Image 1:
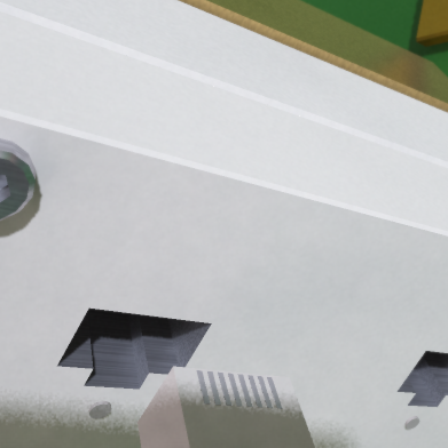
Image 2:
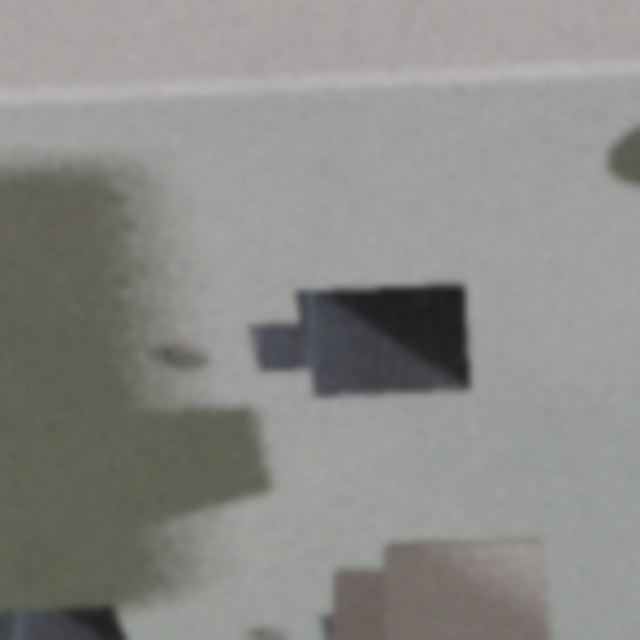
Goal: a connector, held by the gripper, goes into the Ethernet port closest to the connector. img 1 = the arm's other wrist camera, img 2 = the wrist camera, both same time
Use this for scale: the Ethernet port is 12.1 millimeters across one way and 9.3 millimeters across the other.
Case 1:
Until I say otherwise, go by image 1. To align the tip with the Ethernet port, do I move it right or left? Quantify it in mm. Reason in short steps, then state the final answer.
Tip at (216, 396), Ethernet port at (137, 343)
Gap along the axis ≈ 8.7 mm
Pushed straight in, it lands at (197, 326)
Its miss has a component of 62.8 px right
Scale that way ≈ 11.13 px/mm
Offset = 62.8 / 11.13 = 5.6 mm
Answer: Left, 5.6 mm
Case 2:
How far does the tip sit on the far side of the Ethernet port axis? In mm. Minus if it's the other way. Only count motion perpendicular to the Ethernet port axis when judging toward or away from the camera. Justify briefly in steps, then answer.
Image 1: tip at (216, 396), Ethernet port at (137, 343)
Image 2: tip at (466, 581), Ethernet port at (386, 342)
Let g be the gap along the axis, d the offset away from image 1's camera, and s the offset to the right in image 1
s ≈ 5.6 mm
In image 1 it looks 6.3 mm out along the axis: 0.73 g + 0.68 d - 0.03 s = 6.3
In image 2 it looks 3.1 mm across the axis (right is positive): -0.81 d + 0.58 s = 3.1
Solving: g = 8.7 mm, d = 0.2 mm
Answer: 0.2
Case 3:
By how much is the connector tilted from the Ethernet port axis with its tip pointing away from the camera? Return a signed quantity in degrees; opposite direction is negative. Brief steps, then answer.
If it were straight, the connector would be seen about 52° from end-on
It's seen about 53° from end-on
Its back end leans 53 - 52 = 1° farther from the camera, so its tip points closer to the camera
Answer: -1
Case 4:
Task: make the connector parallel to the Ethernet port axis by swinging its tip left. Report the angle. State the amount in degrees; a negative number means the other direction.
0
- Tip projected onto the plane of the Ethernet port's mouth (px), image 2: (457, 381)
